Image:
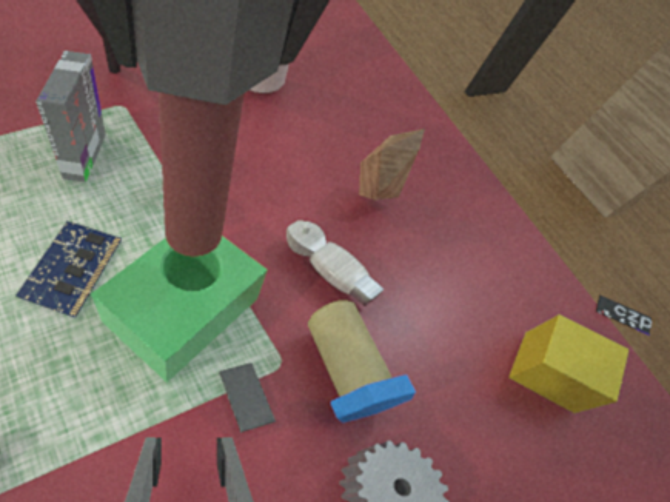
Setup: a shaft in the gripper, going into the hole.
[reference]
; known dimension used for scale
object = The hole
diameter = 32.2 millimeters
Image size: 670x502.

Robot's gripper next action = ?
It's lined up and straight, so push it straight in.
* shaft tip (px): [193, 233]
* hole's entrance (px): [191, 265]
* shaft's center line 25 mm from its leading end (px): [195, 190]
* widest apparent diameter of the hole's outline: 58 px
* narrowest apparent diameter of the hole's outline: 46 px
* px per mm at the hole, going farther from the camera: 1.5
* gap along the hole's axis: 23.6 mm
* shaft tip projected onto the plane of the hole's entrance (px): [191, 264]
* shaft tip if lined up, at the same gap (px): [193, 234]
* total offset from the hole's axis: 0.6 mm
